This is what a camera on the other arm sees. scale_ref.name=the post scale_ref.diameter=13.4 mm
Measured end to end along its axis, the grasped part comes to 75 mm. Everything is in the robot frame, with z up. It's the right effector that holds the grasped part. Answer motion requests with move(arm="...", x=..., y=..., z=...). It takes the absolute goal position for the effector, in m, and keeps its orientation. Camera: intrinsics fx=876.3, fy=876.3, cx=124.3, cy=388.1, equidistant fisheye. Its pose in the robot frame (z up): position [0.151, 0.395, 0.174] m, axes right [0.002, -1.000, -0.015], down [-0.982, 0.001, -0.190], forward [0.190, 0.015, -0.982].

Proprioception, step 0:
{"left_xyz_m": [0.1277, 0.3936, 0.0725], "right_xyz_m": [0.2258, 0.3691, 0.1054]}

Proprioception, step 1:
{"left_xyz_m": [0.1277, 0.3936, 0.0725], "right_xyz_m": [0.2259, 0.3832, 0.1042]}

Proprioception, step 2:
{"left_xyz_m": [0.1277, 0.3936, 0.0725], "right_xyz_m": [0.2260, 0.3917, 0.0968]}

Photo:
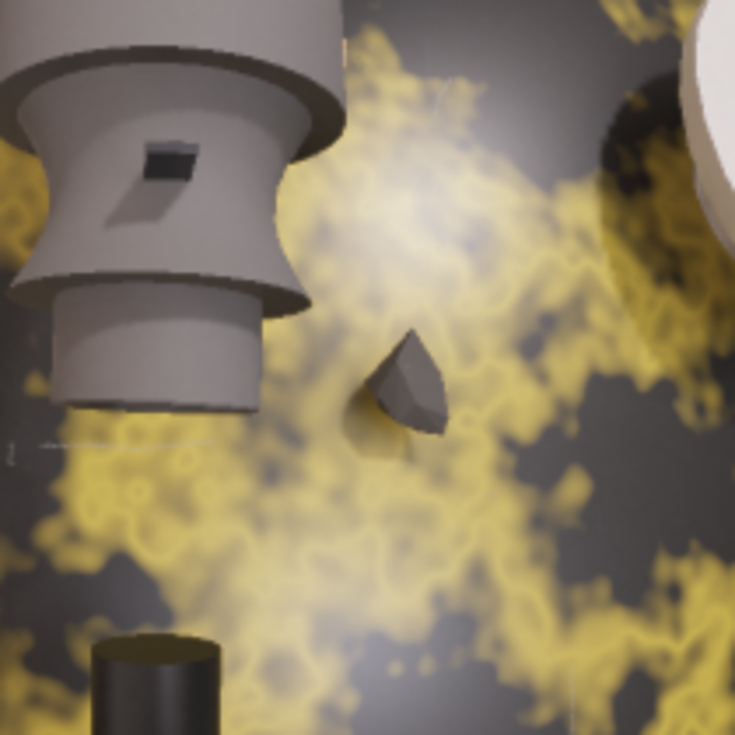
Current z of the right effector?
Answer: 0.0968
